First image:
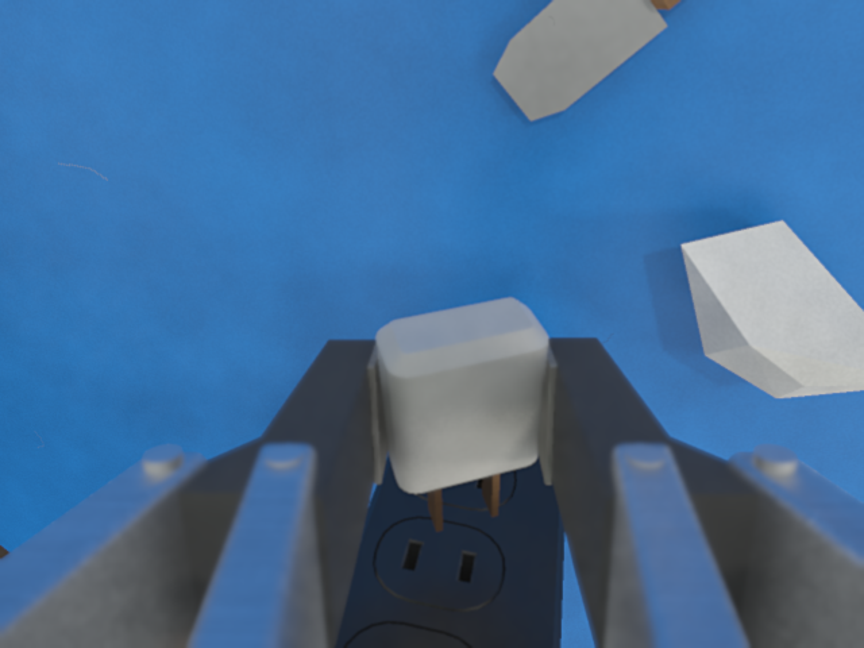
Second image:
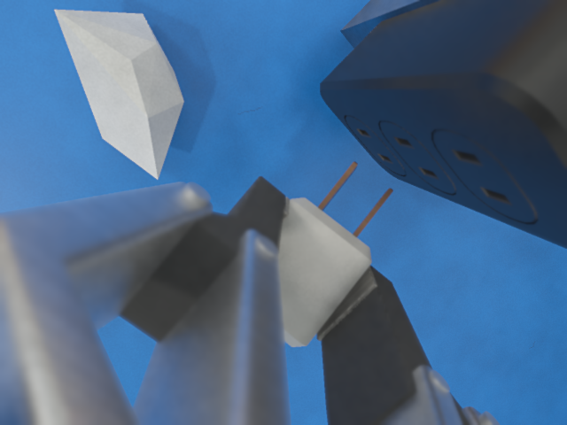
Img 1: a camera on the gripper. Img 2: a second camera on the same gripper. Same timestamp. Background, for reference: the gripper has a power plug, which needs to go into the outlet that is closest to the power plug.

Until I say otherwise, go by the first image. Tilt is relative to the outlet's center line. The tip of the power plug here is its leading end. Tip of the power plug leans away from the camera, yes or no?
Yes
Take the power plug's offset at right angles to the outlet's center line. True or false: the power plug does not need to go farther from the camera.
True
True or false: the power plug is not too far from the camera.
False
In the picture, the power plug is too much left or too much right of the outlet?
Too much right
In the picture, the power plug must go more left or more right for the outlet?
More left
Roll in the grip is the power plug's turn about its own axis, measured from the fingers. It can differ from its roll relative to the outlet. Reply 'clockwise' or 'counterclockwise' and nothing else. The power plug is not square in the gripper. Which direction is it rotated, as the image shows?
counterclockwise
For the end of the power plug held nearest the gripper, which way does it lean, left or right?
left
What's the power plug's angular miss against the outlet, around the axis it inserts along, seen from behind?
28 degrees counterclockwise
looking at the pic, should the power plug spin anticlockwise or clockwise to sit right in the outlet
clockwise
